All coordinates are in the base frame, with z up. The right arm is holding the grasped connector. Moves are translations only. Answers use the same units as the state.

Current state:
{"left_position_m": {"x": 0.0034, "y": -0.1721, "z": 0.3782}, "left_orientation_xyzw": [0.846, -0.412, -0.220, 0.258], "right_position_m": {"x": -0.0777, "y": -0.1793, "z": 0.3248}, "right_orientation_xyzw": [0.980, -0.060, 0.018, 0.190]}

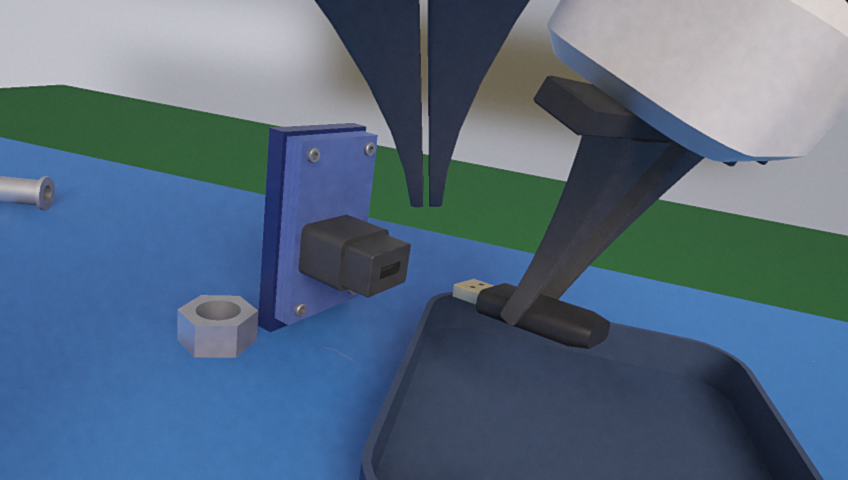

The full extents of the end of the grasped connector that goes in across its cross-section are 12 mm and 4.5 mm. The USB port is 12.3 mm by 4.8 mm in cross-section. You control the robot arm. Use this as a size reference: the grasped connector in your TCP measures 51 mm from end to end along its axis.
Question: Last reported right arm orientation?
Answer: [0.980, -0.060, 0.018, 0.190]
